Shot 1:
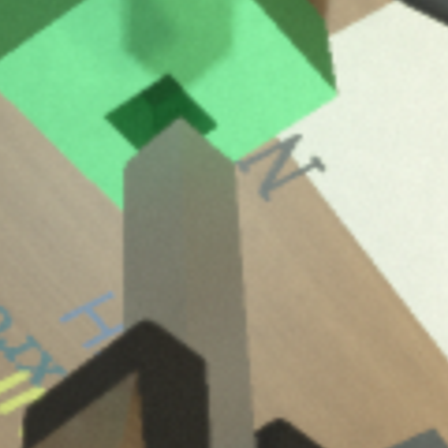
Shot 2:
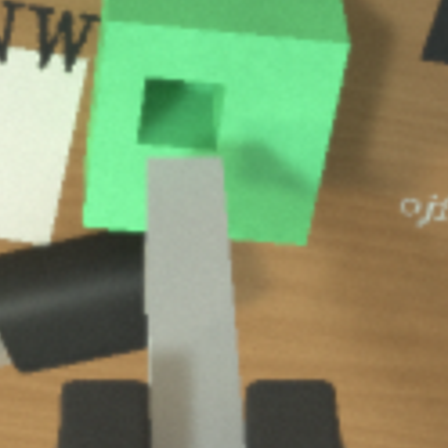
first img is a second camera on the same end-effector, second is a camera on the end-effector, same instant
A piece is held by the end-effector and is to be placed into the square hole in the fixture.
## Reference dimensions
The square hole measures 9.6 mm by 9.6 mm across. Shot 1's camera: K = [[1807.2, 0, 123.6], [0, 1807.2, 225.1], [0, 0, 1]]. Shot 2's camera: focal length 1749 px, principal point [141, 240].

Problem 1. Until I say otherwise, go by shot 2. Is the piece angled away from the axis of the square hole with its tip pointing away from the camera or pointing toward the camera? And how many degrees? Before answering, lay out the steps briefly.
If it were straight, the piece would be seen about 37° from end-on
It's seen about 37° from end-on
Its back end leans 37 - 37 = 0°
=> 0 degrees
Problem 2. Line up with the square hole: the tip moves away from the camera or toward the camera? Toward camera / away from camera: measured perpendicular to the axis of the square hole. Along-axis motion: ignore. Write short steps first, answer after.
Shot 2: tip at [183, 187], square hole at [180, 114]
Shot 1: tip at [179, 163], square hole at [161, 121]
Let g be the gap along the axis, d the offset away from shot 2's camera, and s the offset to the right in shot 2
s ≈ 0.0 mm
In shot 2 it looks 8.3 mm out along the axis: 0.56 g + 0.83 d = 8.3
In shot 1 it looks 4.6 mm out along the axis: 0.57 g - 0.59 d - 0.57 s = 4.6
Solving: g = 10.8 mm, d = 2.7 mm
=> toward
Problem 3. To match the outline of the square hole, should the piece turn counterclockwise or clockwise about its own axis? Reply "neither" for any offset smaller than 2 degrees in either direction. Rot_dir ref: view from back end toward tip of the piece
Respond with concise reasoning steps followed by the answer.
Across its tip, its midline runs from [145, 187] to [221, 187]
Matched to the square hole, that would run from [145, 184] to [220, 190]
So it's rolled about 6° counterclockwise
=> clockwise
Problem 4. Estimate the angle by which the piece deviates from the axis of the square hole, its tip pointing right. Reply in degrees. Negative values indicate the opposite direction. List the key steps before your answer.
Tip at [183, 187]
30 mm back along its center line: [191, 365]
If it were straight, that would be at [189, 365]
The difference has a component of 1.8 px right
At about 9.97 px/mm, that's 1.8 / 9.97 = 0.2 mm
Its back end leans asin(0.2 / 30) = 0° that way
=> 0
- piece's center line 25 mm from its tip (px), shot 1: [184, 311]
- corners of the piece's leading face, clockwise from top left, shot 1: [124, 163], [180, 117], [235, 162], [179, 207]
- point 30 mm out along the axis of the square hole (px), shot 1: [165, 289]
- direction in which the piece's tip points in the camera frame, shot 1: [0.01, -0.61, 0.79]
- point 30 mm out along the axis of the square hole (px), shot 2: [187, 276]
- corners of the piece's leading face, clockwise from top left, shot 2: [145, 156], [222, 156], [220, 217], [145, 217]
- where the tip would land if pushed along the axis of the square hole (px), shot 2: [181, 133]
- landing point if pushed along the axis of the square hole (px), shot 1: [177, 107]
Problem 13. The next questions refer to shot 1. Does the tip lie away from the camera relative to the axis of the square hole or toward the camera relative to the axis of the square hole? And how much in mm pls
toward, 1.9 mm
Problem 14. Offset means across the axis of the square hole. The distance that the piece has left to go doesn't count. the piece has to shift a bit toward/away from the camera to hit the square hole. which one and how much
away, 1.9 mm
